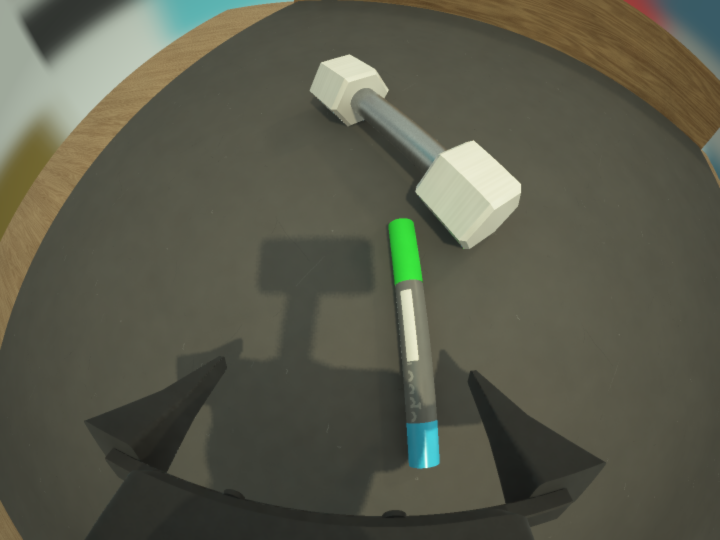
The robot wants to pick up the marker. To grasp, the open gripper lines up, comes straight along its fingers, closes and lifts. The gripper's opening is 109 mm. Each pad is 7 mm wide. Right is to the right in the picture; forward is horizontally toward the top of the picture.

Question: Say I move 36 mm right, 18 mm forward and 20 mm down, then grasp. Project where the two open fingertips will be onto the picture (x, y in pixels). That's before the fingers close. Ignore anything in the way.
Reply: [310, 335] and [514, 338]

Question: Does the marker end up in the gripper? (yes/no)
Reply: no

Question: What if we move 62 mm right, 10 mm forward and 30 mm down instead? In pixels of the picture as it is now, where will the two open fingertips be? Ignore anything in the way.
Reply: [362, 354] and [543, 350]
